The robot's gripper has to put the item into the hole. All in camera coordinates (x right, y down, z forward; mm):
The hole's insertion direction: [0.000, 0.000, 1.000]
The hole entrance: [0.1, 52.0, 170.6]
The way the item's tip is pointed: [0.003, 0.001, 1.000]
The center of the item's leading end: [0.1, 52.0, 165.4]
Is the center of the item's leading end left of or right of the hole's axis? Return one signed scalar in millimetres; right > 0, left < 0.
0
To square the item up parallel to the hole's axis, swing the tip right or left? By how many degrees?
0°
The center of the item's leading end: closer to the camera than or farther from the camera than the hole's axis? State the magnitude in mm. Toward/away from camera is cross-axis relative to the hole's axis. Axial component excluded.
0 mm
